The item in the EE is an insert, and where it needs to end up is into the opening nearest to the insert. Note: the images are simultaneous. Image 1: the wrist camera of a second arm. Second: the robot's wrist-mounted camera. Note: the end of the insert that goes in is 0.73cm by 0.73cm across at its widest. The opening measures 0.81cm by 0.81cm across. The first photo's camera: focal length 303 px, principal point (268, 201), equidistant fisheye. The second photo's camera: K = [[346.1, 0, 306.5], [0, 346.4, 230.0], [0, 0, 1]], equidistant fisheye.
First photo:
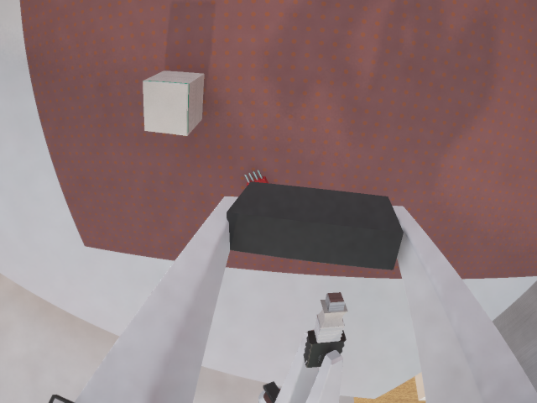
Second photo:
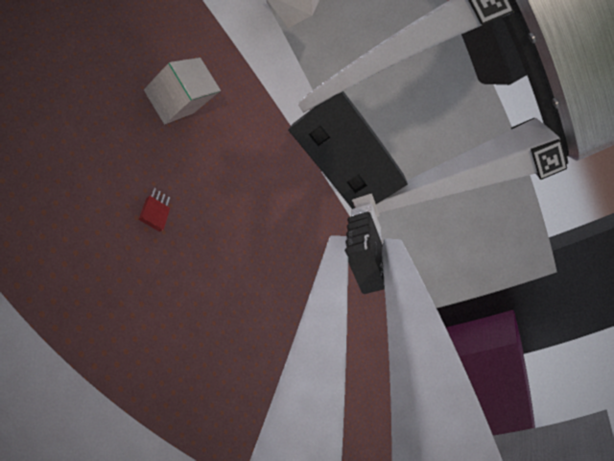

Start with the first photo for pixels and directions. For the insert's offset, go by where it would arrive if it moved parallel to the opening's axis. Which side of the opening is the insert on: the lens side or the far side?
the lens side

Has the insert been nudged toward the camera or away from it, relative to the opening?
Toward it

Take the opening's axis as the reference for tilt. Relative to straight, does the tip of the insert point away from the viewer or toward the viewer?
toward
